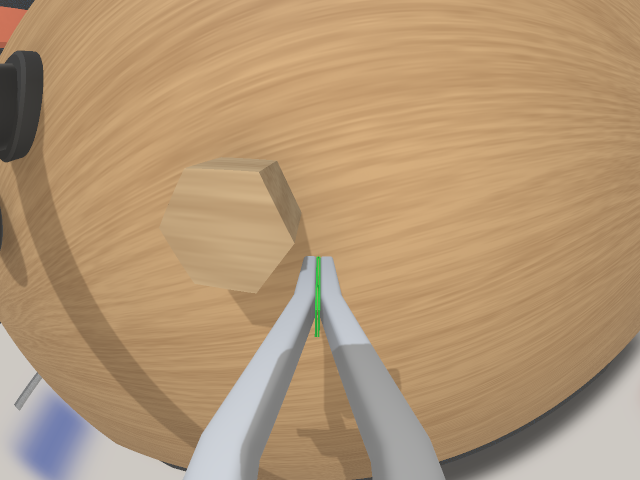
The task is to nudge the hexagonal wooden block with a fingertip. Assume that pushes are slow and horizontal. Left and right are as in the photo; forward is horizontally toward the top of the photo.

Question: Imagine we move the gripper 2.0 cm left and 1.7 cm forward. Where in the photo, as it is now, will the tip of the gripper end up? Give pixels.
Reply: (270, 234)

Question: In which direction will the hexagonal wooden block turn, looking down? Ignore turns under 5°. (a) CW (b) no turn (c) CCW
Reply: b

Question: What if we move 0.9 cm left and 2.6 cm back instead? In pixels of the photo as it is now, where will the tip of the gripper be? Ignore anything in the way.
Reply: (300, 312)
